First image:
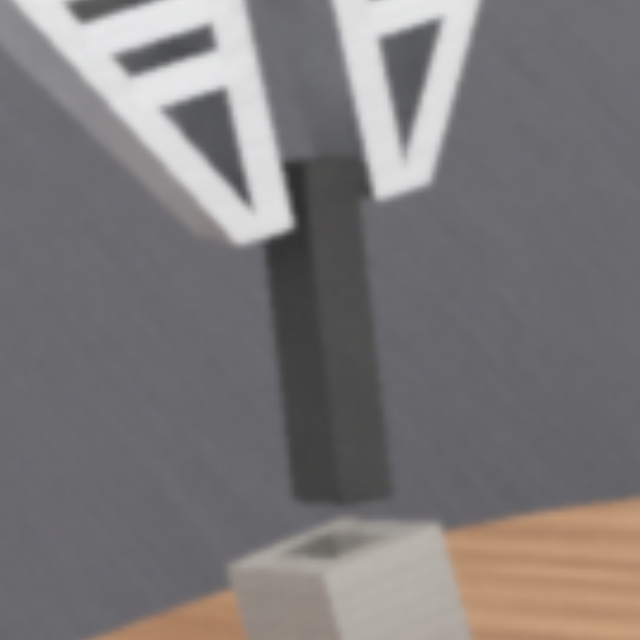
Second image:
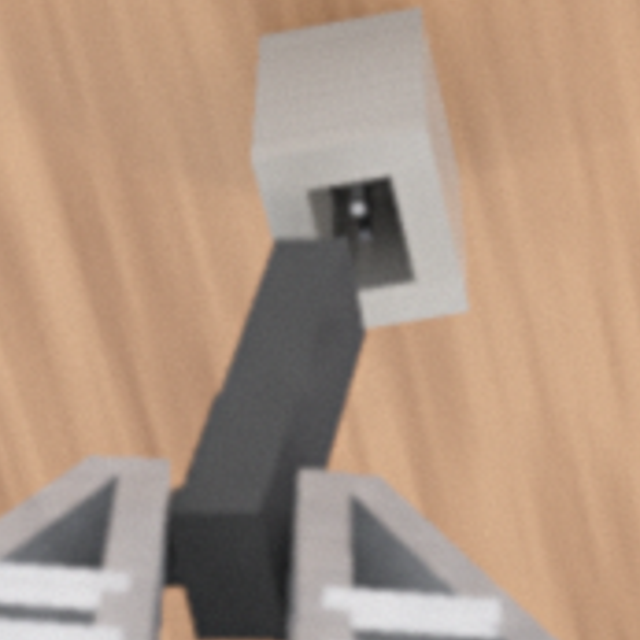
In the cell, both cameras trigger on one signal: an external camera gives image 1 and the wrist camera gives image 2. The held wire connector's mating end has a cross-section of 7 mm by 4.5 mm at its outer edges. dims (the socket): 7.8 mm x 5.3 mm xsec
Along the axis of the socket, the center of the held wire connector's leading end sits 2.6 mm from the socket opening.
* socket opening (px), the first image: (332, 545)
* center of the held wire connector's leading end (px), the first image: (343, 499)
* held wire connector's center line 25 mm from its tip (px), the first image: (305, 165)
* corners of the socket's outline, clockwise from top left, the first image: (275, 555), (331, 531), (389, 535), (332, 559)
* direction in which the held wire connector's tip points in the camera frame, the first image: [0.12, 0.99, 0.07]
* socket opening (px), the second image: (361, 236)
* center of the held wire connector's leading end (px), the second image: (321, 284)
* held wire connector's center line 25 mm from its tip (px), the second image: (228, 572)
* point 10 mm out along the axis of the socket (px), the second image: (361, 333)
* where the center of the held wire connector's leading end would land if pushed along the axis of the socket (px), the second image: (322, 259)
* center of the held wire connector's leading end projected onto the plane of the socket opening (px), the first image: (352, 532)
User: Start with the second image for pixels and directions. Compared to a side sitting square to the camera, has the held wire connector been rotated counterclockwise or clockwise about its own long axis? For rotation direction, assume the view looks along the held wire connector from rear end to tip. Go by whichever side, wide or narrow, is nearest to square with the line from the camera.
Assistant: counterclockwise
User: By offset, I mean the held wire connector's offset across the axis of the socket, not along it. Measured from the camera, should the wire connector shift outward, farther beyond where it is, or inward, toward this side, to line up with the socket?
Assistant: Inward
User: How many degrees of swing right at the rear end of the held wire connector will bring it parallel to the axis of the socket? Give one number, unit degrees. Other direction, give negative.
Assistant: 10.4
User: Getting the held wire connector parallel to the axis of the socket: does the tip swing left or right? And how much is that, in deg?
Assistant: left, 10.4°
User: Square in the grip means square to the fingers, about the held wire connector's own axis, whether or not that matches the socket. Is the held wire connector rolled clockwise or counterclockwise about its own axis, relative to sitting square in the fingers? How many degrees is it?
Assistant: counterclockwise, 13.8°
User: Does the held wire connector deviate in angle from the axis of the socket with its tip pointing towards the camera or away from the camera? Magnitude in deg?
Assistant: towards, 2.2°
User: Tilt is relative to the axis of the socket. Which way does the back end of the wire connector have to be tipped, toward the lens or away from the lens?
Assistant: Toward the lens
